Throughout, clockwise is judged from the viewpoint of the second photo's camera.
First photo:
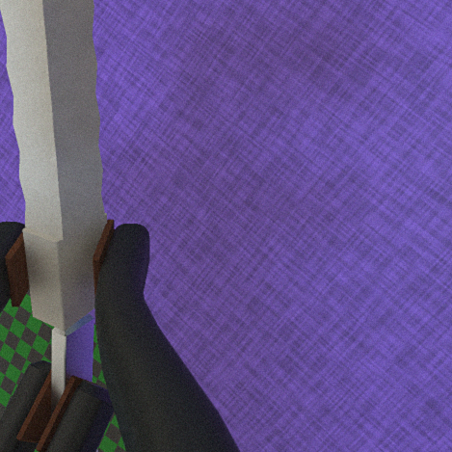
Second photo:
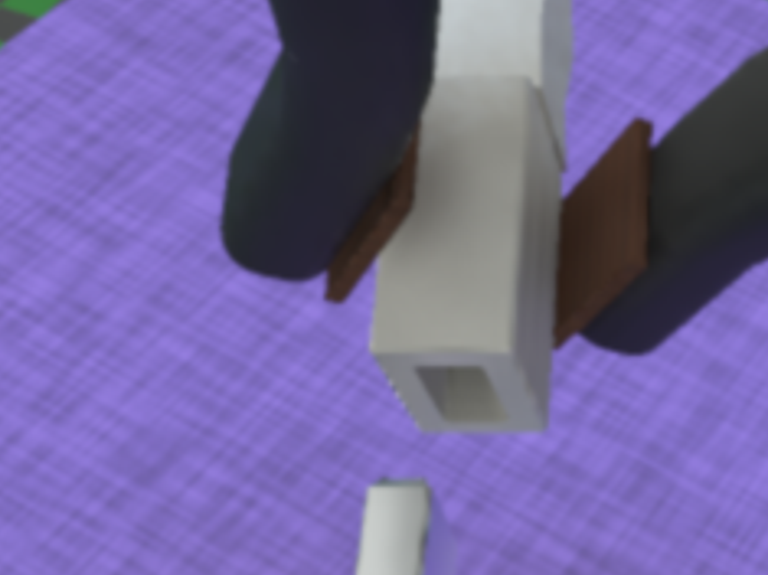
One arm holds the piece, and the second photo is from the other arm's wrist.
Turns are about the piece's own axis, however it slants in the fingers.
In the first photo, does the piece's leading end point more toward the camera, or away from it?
away
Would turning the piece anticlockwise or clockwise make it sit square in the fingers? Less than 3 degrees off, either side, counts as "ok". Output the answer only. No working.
clockwise
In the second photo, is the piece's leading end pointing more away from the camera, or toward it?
toward
